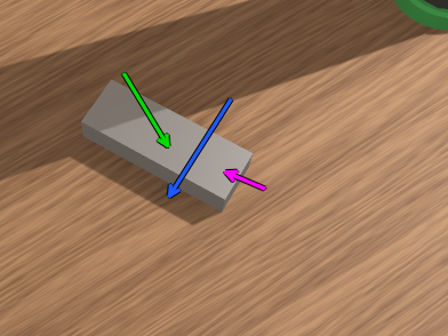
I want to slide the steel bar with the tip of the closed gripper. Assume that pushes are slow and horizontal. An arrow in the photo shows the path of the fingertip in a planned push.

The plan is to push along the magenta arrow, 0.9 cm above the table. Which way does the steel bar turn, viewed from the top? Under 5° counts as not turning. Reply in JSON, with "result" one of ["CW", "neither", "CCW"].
{"result": "neither"}

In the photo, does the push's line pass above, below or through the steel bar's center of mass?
Through it

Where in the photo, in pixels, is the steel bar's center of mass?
(165, 144)

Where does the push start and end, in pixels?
From (264, 188) to (226, 172)
